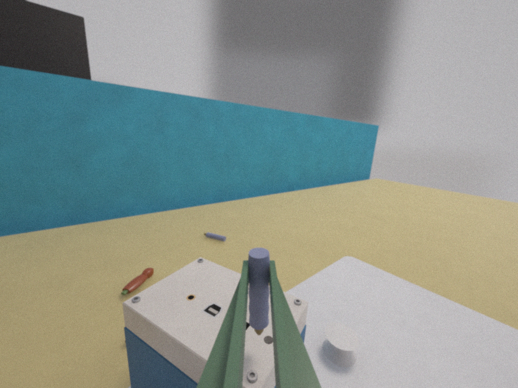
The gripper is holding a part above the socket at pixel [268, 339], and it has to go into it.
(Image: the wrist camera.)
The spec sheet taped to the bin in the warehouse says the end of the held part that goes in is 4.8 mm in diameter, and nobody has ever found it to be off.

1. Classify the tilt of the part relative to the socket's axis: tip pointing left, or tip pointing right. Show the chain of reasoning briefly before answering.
Tip at (258, 333)
30 mm back along its center line: (258, 282)
If it were straight, that would be at (262, 280)
The difference has a component of 3.3 px left
At about 2.18 px/mm, that's 3.3 / 2.18 = 1.5 mm
Its back end leans asin(1.5 / 30) = 3° that way, so its tip points right
=> right
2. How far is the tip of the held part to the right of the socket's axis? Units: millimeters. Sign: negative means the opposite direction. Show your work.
Tip at (258, 333), socket at (268, 339)
Gap along the axis ≈ 9.3 mm
Pushed straight in, it lands at (258, 348)
Its miss has a component of 9.8 px left
Scale that way ≈ 1.95 px/mm
Offset = 9.8 / 1.95 = 5.0 mm
=> -5.0
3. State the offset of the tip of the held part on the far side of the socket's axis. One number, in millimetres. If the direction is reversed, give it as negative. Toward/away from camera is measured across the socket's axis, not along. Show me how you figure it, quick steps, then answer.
Tip at (258, 333), socket at (268, 339)
Gap along the axis ≈ 9.3 mm
Pushed straight in, it lands at (258, 348)
Its miss has a component of 10.1 px to the near side
Scale that way ≈ 1.73 px/mm
Offset = 10.1 / 1.73 = 5.8 mm
=> -5.8
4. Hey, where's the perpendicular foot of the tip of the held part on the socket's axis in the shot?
(269, 325)
